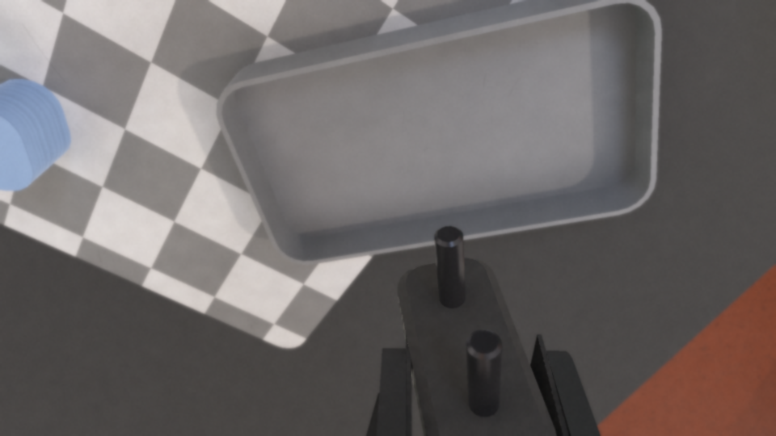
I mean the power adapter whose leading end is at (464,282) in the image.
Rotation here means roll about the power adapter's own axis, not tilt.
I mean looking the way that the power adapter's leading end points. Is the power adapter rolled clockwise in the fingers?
yes

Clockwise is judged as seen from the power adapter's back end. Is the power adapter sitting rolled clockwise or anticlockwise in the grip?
clockwise
